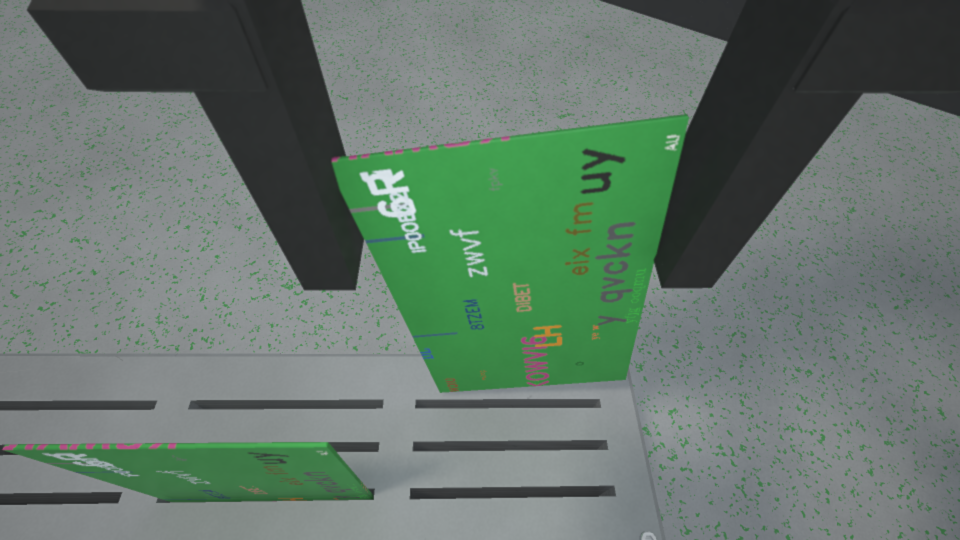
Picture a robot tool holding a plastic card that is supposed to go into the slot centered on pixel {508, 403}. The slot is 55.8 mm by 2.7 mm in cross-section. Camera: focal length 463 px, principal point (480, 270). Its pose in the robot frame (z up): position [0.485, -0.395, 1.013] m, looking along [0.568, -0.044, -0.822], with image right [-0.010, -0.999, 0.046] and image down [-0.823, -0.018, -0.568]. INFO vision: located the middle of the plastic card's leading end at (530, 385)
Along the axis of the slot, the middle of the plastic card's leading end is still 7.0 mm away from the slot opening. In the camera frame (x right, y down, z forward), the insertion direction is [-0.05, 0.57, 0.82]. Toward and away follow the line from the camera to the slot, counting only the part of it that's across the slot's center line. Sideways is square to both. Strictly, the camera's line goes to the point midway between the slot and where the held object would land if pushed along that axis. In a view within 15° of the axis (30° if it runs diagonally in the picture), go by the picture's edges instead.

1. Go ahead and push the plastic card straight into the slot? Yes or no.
No. Swing the plastic card's top 11.3° right, pivoting on its tip. Move the plastic card 4 mm left and 5 mm closer to the camera. Then guide it straight in.

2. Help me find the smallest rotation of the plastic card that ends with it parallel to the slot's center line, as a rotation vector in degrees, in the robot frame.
[11, -4, 0]

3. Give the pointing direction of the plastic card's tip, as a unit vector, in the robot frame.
[-0.07, -0.18, -0.98]

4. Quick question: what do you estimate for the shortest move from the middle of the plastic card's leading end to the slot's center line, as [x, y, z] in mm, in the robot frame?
[-3.1, 5.9, 0.0]

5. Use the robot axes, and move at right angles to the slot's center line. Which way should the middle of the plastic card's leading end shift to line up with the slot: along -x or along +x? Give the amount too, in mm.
3 mm -x
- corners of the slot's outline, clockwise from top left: (415, 399), (599, 398), (601, 407), (415, 408)
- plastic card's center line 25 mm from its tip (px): (525, 342)
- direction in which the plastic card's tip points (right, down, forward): [0.14, 0.62, 0.77]
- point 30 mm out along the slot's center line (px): (520, 363)
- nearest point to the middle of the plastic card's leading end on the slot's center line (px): (511, 395)
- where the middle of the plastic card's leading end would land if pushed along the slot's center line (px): (527, 393)
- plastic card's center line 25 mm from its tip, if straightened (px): (544, 348)
